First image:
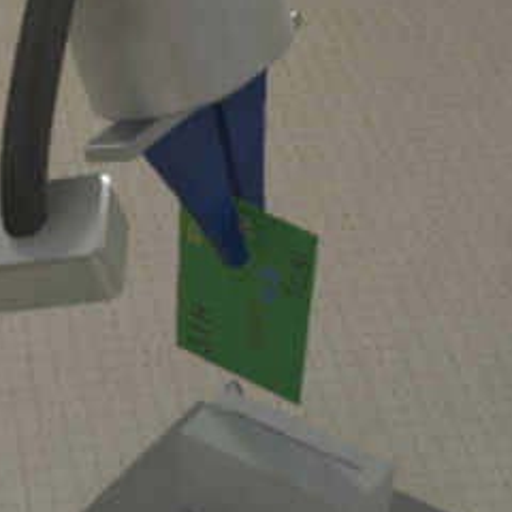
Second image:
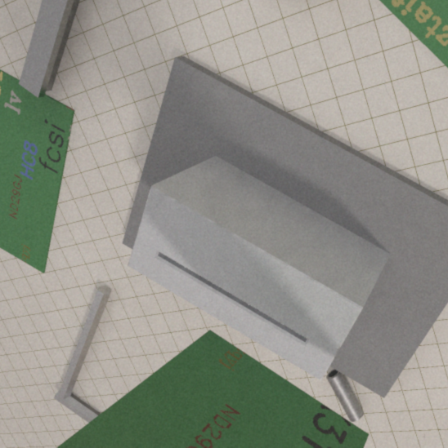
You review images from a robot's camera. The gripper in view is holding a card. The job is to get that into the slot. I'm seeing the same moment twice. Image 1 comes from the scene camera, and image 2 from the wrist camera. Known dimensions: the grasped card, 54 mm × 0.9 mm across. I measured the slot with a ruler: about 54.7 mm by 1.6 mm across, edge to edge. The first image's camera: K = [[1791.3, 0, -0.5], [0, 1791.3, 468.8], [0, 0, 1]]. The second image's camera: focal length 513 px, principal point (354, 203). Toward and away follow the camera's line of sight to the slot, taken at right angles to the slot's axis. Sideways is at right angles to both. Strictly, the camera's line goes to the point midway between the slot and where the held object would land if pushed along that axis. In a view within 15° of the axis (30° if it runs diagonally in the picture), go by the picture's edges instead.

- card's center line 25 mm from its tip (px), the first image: (239, 329)

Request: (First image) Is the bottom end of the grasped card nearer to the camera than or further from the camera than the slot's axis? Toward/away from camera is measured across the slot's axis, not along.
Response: further

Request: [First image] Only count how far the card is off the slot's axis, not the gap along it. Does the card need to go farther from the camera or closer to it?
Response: Closer to the camera, by 16 mm.
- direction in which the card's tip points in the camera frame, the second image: [0.26, -0.18, 0.95]

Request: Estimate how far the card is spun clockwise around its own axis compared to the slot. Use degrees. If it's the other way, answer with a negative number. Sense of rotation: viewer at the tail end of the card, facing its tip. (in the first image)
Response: 0.0
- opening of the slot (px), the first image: (296, 439)
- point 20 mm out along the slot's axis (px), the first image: (301, 398)
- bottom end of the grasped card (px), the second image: (287, 381)
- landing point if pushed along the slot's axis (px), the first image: (233, 405)
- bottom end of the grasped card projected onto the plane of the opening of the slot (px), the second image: (306, 350)
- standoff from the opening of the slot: 15 mm
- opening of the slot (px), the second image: (230, 297)

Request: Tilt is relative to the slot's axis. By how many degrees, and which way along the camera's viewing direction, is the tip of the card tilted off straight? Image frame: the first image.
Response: 9.0° away from the camera

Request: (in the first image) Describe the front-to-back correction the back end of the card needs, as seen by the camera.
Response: Leaning away from the camera
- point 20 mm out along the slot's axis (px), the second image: (194, 332)
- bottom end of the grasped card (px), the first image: (236, 374)
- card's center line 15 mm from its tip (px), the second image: (264, 410)

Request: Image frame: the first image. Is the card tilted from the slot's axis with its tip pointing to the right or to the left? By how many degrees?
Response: 0.7 degrees right

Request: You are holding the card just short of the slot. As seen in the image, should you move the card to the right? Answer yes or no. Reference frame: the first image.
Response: Yes

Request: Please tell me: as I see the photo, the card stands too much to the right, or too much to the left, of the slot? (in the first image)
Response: Too much to the left

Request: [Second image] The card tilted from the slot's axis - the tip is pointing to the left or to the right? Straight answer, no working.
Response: right

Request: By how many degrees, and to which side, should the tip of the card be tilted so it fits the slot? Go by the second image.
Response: 4.9° to the left
